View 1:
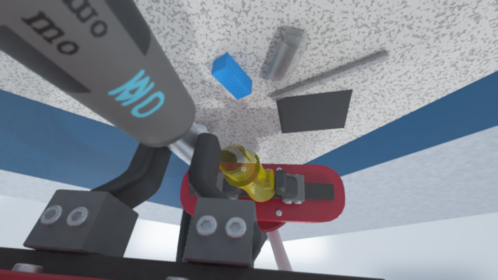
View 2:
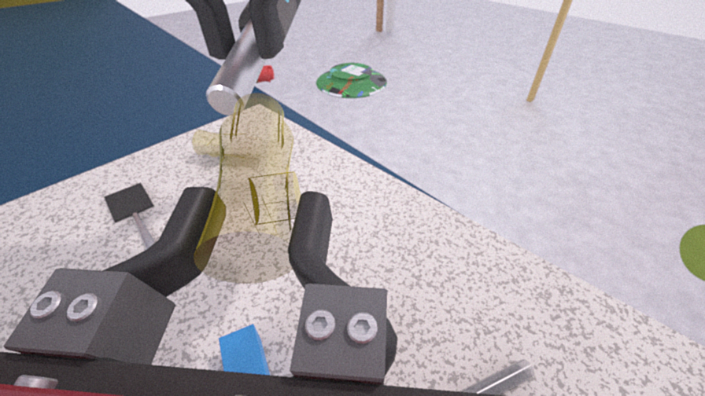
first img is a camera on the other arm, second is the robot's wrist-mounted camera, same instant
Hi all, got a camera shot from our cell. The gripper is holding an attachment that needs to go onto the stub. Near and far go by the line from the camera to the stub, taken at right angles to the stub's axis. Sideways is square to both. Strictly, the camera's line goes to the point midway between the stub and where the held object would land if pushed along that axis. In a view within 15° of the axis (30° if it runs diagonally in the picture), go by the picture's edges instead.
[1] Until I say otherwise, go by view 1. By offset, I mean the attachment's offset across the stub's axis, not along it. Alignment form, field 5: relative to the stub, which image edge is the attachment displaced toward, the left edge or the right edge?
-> Right edge

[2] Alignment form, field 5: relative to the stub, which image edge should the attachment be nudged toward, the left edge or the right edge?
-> Left edge

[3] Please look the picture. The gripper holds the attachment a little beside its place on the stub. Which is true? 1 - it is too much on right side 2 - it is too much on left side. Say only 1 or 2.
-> 1

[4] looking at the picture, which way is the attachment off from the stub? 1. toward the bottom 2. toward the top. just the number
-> 2

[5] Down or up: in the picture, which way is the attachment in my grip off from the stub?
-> up

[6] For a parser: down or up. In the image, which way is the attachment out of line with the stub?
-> up

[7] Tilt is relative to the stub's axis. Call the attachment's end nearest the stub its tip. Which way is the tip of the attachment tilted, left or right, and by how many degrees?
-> Left, 14 degrees

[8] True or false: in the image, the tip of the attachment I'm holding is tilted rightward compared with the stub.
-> False

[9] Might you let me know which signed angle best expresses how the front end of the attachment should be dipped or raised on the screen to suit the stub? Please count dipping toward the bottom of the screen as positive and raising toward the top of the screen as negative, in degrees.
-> +5°

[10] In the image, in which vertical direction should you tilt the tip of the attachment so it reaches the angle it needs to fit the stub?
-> Down

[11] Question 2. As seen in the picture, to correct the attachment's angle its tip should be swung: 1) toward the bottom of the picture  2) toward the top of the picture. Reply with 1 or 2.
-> 1
